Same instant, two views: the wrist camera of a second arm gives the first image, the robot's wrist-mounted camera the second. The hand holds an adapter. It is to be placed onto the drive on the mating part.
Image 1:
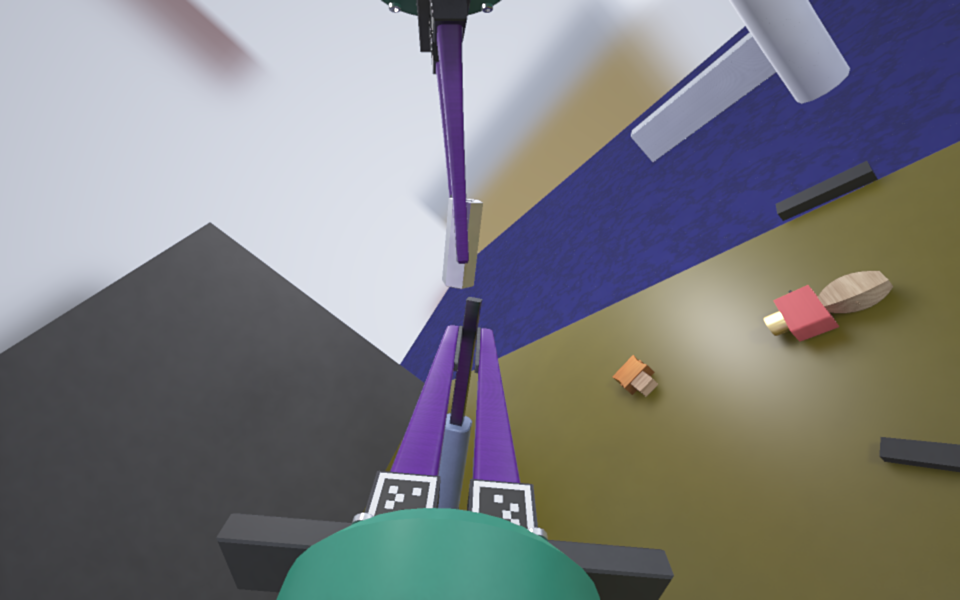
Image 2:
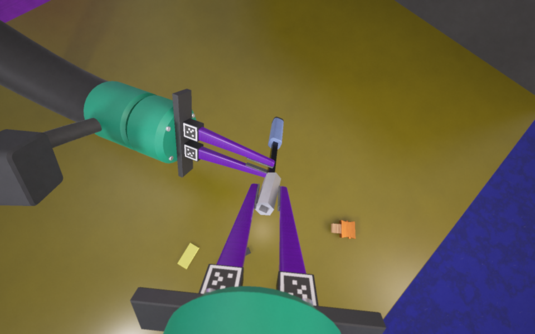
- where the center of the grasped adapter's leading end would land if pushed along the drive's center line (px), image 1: [455, 296]
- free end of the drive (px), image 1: [474, 299]
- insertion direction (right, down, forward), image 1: [-0.14, 0.96, 0.25]
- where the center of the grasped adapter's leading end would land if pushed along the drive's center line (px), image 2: [273, 173]
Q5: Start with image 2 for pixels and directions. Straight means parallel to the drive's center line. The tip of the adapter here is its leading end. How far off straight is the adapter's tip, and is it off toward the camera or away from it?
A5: 2°, away from the camera
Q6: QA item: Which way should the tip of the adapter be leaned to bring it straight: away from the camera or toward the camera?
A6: The tip should be leaned 2° toward the camera.
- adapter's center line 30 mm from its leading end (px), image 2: [265, 202]
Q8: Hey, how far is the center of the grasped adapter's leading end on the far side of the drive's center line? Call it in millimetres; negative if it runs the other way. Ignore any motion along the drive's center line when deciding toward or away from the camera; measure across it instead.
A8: -8.3
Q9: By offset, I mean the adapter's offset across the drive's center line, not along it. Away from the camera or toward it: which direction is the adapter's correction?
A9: Away from the camera.
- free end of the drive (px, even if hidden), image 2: [269, 180]
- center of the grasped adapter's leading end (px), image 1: [457, 283]
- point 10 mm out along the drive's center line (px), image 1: [477, 277]
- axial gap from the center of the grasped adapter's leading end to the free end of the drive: 5.9 mm
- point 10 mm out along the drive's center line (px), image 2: [268, 187]
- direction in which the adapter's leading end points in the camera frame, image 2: [0.20, -0.57, 0.80]
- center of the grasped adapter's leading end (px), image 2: [272, 178]
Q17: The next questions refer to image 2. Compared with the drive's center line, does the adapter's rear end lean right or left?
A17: left
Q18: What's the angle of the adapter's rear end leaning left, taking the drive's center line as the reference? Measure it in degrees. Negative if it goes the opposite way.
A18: +6
